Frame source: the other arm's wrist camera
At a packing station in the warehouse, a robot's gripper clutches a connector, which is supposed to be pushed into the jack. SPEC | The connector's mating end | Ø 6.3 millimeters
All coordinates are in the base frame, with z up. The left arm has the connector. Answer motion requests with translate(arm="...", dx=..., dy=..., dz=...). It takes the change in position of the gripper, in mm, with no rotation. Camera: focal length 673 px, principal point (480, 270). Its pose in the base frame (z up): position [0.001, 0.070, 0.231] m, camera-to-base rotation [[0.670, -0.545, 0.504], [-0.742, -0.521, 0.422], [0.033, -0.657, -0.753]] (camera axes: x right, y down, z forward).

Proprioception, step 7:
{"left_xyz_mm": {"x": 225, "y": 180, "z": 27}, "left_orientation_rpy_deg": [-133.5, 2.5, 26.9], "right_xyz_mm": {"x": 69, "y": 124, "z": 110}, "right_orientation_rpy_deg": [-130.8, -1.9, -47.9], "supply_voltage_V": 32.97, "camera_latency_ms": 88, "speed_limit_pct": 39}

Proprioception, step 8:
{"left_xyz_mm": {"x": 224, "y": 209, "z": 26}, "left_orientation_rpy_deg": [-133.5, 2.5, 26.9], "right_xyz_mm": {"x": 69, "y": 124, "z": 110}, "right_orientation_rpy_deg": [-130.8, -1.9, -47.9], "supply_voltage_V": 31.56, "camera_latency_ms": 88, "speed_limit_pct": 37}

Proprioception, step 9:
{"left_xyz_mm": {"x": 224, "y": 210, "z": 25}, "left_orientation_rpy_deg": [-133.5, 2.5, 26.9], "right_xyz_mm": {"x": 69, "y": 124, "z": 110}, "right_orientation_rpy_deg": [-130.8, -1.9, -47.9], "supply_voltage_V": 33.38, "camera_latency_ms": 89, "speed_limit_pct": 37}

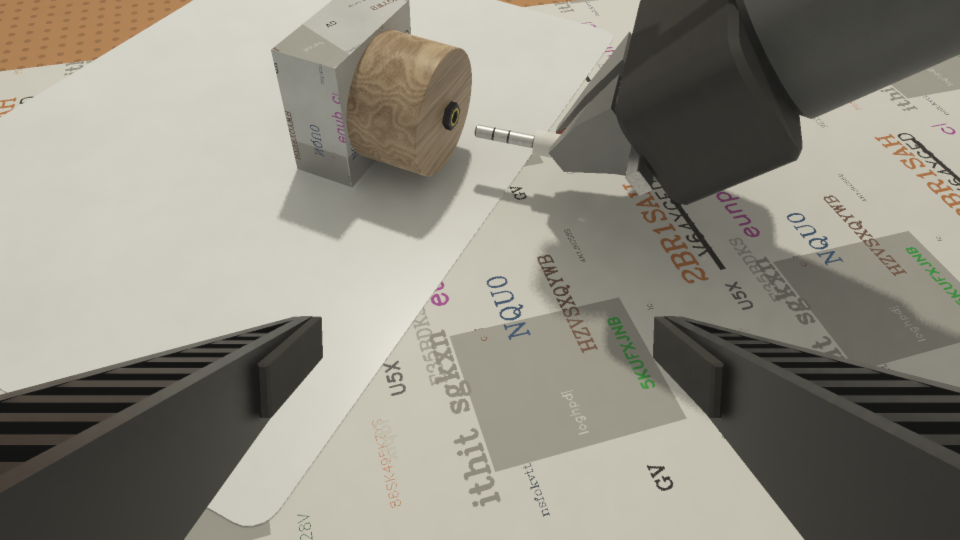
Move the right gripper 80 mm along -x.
translate(arm="right", dx=-80, dy=0, dz=0)
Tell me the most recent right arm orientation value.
[-130.8, -1.9, -47.9]
